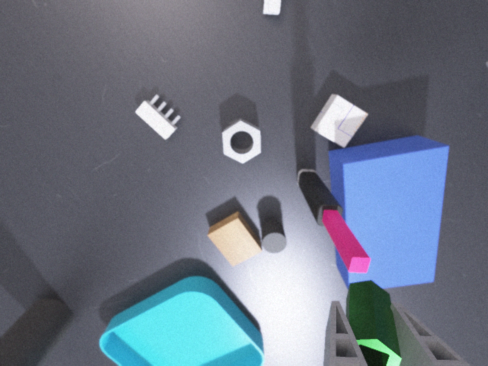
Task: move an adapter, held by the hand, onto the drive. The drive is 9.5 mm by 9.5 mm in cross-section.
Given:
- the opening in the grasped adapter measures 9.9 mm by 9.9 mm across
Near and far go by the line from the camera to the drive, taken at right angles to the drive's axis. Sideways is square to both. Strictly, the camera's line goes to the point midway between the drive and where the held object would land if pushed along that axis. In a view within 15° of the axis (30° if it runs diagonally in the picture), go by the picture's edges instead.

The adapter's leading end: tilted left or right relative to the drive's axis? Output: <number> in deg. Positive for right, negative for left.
17
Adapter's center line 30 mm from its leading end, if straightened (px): (404, 362)
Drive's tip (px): (359, 265)
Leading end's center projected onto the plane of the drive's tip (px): (354, 272)
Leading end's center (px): (367, 295)
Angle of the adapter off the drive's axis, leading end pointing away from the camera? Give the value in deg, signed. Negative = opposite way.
14
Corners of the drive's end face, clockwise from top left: (352, 257), (370, 258), (366, 272), (348, 272)
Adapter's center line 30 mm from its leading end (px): (371, 354)
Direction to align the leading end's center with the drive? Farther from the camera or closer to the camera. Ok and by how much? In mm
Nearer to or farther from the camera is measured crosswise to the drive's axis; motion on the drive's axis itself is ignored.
Closer, 3 mm
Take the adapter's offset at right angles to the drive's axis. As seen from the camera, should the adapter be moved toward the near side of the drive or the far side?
near
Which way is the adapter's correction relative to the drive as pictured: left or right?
Right
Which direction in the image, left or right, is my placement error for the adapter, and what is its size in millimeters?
Left, 4 mm
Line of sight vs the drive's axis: 45°
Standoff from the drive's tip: 15 mm
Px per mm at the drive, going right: 2.0
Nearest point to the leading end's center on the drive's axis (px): (373, 287)
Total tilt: 21°
